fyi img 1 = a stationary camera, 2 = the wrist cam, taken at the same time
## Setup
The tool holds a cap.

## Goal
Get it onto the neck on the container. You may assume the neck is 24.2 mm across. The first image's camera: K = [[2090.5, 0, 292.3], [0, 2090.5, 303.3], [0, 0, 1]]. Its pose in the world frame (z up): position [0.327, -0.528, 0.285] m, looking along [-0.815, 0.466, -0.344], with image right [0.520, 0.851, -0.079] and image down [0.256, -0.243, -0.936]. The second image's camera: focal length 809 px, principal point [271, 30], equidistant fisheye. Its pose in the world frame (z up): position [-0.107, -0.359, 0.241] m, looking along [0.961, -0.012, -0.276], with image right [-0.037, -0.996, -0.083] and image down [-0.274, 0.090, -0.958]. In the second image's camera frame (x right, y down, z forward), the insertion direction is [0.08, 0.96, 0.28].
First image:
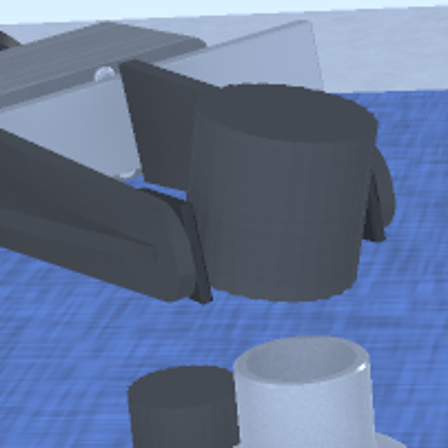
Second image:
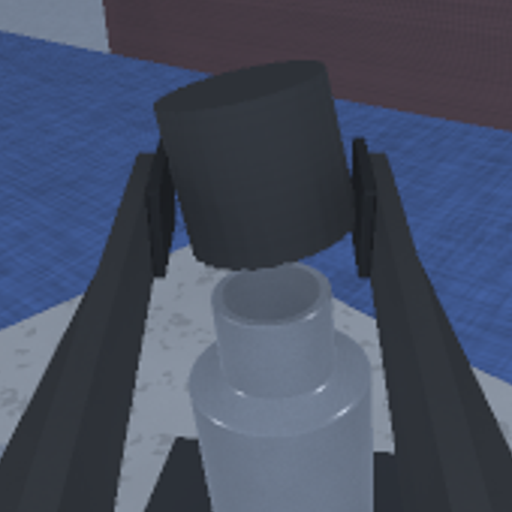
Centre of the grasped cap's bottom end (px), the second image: [275, 232]
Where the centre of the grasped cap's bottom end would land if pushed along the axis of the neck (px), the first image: [276, 354]
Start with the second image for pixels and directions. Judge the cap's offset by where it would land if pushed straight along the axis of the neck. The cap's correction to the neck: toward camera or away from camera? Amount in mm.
Away from camera, 5.2 mm.
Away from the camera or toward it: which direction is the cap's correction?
Away from the camera.
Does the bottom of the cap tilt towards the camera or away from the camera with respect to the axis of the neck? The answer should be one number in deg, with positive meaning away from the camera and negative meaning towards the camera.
-8.7
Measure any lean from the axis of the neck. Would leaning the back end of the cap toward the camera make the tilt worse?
No
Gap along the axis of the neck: 16.7 mm
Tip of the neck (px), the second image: [270, 291]
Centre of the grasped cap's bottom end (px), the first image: [268, 266]
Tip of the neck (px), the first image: [301, 359]
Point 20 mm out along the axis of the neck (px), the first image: [292, 253]
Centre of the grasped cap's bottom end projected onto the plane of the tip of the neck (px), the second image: [282, 305]
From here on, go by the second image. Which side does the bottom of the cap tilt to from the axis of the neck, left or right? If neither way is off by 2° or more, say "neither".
Right
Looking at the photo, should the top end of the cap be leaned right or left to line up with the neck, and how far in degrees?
Right, 7.8°
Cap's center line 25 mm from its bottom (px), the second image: [243, 104]
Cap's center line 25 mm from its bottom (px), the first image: [284, 132]
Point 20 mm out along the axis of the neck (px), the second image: [262, 204]
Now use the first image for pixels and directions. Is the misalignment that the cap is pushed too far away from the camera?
Yes
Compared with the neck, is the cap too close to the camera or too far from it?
Too far
